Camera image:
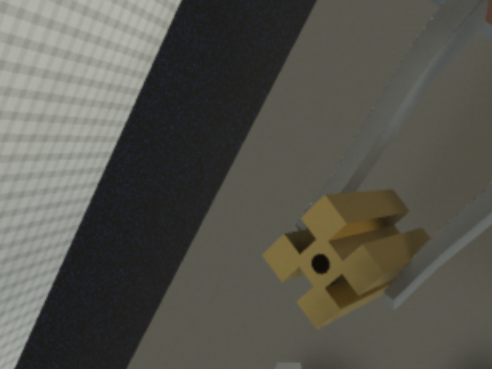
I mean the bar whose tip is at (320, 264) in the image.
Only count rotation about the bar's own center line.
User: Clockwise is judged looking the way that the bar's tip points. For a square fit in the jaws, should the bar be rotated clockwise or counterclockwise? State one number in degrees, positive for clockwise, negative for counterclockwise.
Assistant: 17
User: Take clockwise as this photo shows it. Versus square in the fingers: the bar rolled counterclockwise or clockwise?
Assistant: clockwise
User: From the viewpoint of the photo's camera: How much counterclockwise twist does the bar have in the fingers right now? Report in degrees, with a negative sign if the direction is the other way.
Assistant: -17
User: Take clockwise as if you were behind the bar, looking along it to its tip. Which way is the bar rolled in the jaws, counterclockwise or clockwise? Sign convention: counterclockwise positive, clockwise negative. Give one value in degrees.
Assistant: 17
